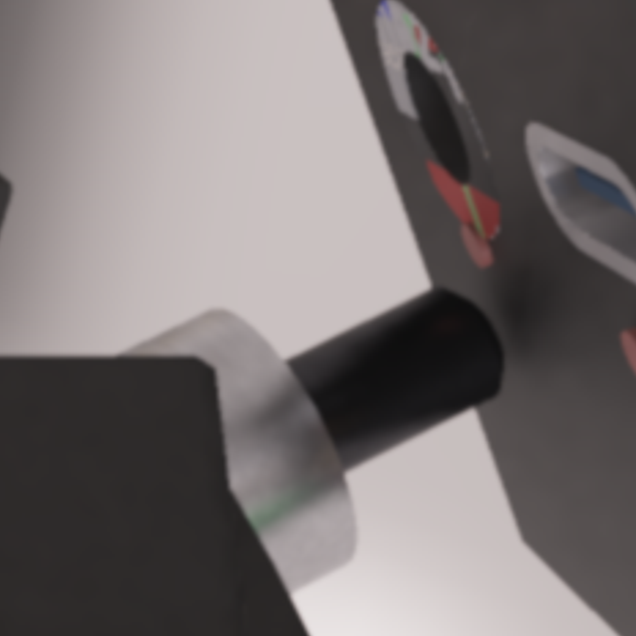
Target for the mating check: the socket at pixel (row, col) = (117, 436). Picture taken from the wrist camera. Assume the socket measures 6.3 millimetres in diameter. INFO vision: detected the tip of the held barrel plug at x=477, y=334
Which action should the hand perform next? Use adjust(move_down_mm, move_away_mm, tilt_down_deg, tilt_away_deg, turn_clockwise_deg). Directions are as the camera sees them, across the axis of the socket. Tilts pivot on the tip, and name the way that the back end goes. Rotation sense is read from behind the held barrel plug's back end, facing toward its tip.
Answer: adjust(-9.4, -7.3, -4, 12, 0)
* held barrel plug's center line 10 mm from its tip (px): x=293, y=427
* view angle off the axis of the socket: 76°
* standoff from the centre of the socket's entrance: 0.6 mm
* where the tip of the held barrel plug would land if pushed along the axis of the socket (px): x=489, y=330
